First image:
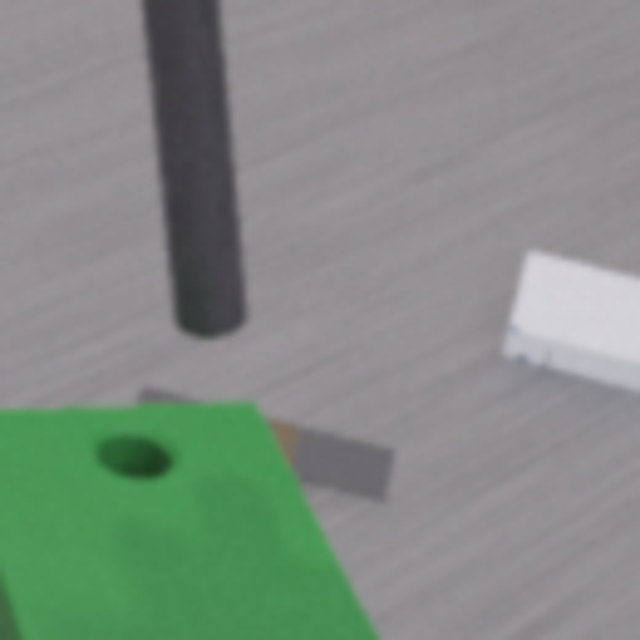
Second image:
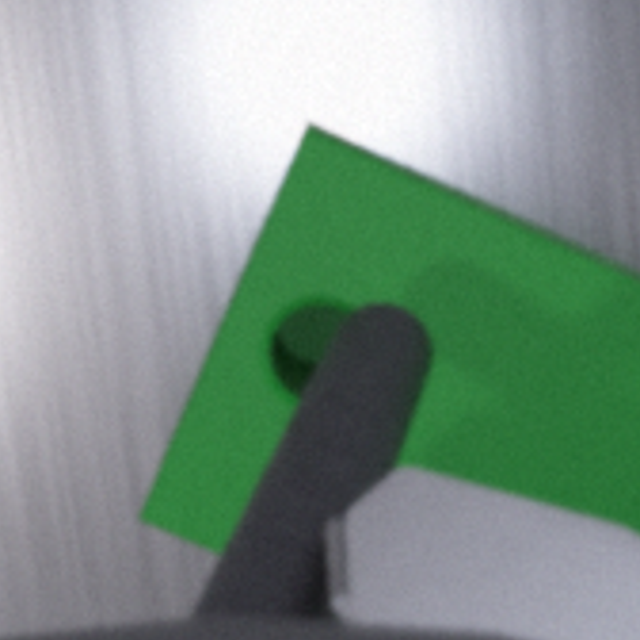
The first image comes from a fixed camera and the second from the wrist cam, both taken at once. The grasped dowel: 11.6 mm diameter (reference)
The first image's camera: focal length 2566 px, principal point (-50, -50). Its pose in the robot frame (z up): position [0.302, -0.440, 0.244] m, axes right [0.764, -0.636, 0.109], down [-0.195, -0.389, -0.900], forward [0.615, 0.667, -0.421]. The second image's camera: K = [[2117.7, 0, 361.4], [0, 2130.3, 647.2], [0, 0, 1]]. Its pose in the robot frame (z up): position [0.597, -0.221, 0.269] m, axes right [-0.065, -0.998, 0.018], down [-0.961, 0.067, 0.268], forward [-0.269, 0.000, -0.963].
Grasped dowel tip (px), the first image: (211, 321)
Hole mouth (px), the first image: (134, 451)
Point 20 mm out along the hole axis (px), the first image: (152, 346)
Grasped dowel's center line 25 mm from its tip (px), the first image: (197, 179)
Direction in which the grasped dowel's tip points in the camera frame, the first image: [0.12, 0.91, 0.40]
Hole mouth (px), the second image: (318, 355)
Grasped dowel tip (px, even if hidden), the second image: (382, 350)
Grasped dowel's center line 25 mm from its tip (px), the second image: (350, 425)
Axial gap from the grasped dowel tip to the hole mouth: 28 mm
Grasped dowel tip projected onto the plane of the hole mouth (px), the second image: (376, 320)
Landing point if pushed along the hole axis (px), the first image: (184, 468)
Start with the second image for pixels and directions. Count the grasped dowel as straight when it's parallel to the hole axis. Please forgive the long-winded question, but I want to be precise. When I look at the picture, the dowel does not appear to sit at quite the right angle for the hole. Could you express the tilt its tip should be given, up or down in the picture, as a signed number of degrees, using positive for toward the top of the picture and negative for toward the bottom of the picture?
-10°
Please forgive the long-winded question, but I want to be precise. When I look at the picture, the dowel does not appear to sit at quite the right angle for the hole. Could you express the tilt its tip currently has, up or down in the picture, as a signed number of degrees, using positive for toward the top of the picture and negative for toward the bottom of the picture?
+10°
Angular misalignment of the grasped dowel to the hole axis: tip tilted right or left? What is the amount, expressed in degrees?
9° right
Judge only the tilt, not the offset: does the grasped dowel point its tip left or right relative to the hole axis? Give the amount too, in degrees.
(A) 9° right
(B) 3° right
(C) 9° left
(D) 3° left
A
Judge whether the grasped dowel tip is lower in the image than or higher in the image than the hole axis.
Higher
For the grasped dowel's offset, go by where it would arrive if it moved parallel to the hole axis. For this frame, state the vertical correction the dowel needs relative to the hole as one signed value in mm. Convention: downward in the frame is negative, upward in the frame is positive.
-4 mm
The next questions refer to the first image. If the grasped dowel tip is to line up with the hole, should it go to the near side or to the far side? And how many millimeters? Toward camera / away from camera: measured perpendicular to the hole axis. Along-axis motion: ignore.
2 mm to the far side
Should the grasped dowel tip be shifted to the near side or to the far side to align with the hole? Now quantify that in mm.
2 mm to the far side
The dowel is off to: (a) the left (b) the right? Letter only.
b
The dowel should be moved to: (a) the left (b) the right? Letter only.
a
